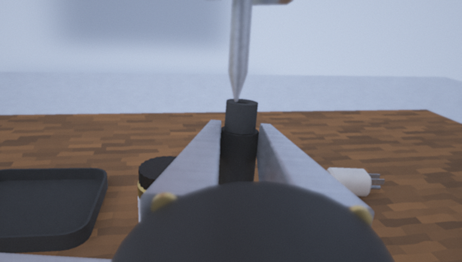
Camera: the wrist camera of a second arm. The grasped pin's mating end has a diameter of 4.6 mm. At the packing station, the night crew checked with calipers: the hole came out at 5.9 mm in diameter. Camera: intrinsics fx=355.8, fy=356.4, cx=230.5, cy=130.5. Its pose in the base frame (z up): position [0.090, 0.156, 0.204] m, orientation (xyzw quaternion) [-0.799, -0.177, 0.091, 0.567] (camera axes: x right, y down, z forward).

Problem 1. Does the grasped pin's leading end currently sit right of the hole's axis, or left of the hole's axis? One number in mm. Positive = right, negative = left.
-1.9
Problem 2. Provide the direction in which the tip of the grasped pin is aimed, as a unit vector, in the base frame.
[0.03, -0.07, -1.00]
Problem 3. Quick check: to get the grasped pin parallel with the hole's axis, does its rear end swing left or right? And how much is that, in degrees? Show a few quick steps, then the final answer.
Tip at (236, 101)
20 mm back along its center line: (241, 11)
If it were straight, that would be at (243, 11)
The difference has a component of 1.9 px left
At about 4.55 px/mm, that's 1.9 / 4.55 = 0.4 mm
Its rear end leans asin(0.4 / 20) = 1° that way, so its tip points right
So: Right, 1°
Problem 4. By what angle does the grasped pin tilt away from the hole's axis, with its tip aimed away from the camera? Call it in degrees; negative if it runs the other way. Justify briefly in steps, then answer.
If it were straight, the grasped pin would be seen about 79° from end-on
It's seen about 79° from end-on
Its rear end leans 79 - 79 = 0°
So: 0
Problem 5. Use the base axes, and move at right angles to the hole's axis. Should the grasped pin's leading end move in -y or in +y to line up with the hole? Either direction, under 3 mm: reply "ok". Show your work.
Move right ≈ 1.9 mm, along [0.94, 0.34, -0.02]
Move away from the camera ≈ 61.8 mm, along [-0.34, 0.94, -0.07]
y: 1.9 × 0.34 + 61.8 × 0.94 = 58.7 mm
So: +y
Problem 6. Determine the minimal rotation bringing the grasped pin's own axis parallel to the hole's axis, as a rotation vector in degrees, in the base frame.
[0, 1, 0]
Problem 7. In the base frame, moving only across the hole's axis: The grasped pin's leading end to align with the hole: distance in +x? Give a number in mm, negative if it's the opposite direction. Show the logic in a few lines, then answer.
Move right ≈ 1.9 mm, along [0.94, 0.34, -0.02]
Move away from the camera ≈ 61.8 mm, along [-0.34, 0.94, -0.07]
x: 1.9 × 0.94 + 61.8 × -0.34 = -19.2 mm
So: -19.2
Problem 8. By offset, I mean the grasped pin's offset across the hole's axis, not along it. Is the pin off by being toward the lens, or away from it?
Toward the lens, 61.8 mm.
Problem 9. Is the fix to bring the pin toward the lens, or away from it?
Away from the lens, 61.8 mm.
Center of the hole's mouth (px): (242, 101)
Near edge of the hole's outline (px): (242, 103)
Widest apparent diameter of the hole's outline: 14 px
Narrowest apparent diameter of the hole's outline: 3 px
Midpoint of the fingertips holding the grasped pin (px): (241, 2)
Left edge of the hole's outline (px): (235, 101)
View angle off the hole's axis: 79°
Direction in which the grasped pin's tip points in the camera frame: [-0.06, 0.96, 0.27]
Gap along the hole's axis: 12.0 mm
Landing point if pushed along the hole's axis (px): (231, 149)
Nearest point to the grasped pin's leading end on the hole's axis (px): (244, 72)
